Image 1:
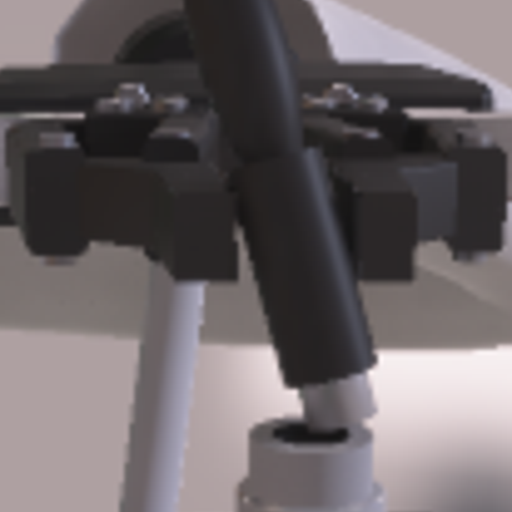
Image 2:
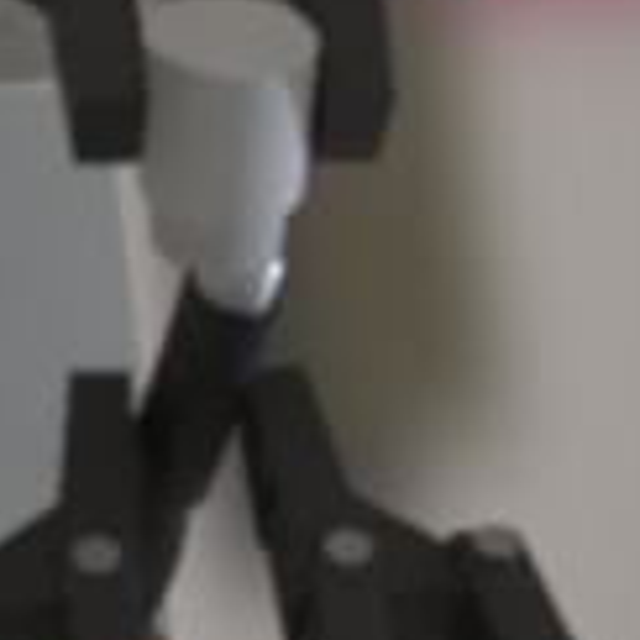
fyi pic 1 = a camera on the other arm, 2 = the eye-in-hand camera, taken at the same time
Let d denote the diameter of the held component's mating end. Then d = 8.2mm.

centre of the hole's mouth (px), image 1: (311, 433)
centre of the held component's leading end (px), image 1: (343, 421)
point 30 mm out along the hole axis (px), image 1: (315, 169)
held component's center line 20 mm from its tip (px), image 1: (298, 250)
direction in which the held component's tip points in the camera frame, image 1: [0.27, 0.95, 0.17]
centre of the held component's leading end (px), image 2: (248, 247)
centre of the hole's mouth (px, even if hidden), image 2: (214, 235)
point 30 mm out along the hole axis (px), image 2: (195, 445)
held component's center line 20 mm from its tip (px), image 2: (192, 403)
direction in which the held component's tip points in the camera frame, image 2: [0.22, -0.85, -0.47]
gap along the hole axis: 1.3 mm
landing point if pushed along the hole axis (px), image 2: (249, 237)
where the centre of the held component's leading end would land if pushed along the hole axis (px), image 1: (342, 432)
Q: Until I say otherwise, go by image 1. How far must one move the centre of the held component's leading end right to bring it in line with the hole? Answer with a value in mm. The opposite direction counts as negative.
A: -3.5
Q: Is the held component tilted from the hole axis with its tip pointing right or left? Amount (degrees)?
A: 16 degrees right
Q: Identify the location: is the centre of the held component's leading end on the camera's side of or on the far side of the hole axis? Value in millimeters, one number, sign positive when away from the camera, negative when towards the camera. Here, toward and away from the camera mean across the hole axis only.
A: 1.0
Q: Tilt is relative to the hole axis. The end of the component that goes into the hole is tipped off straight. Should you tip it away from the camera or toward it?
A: away
